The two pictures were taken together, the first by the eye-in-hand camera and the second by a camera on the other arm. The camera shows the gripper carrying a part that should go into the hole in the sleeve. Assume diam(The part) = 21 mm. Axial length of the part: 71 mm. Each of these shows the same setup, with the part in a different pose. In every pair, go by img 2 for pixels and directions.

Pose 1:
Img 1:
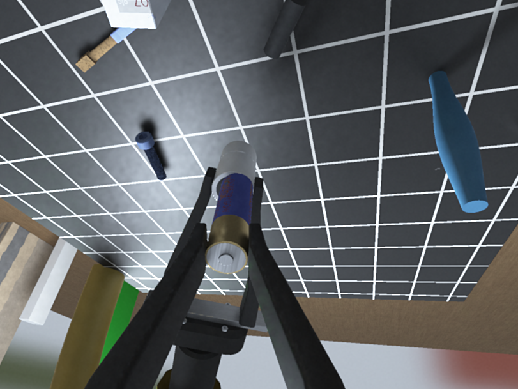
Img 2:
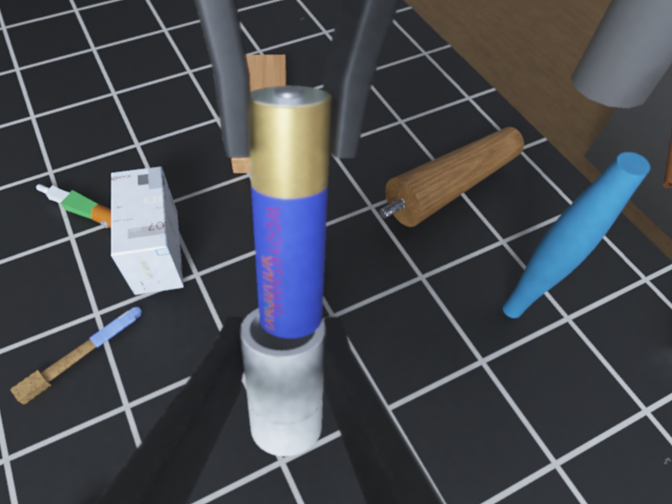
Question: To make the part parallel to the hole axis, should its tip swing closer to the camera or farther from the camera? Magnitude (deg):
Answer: Farther, 1.1°

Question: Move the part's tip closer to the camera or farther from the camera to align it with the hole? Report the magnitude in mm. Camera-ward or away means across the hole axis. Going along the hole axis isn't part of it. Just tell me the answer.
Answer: Closer, 3.6 mm

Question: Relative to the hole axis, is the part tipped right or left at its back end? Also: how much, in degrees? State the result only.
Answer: Right, 0.7°
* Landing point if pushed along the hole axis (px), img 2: (290, 320)

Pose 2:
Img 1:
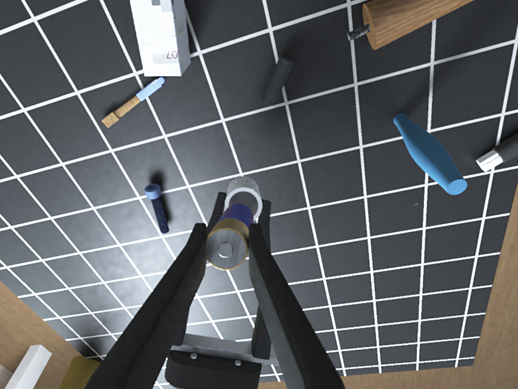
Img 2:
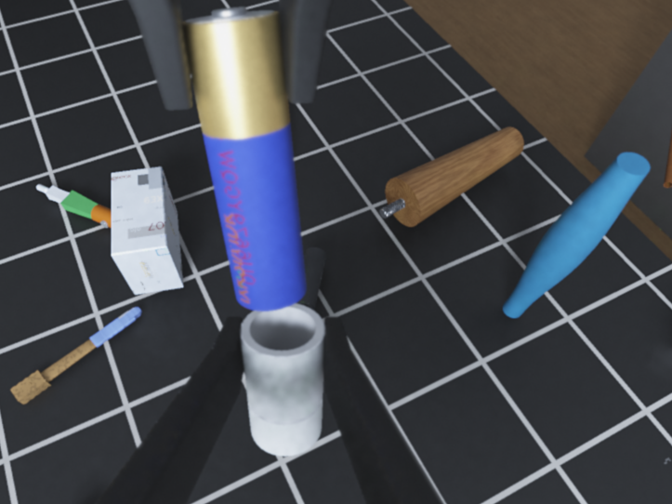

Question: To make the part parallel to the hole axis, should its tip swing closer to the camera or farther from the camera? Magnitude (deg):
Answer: Farther, 3.5°

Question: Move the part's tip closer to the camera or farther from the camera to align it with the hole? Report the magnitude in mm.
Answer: Farther, 4.7 mm

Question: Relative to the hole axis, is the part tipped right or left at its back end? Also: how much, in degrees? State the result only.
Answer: Left, 4.7°
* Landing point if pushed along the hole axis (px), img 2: (273, 337)
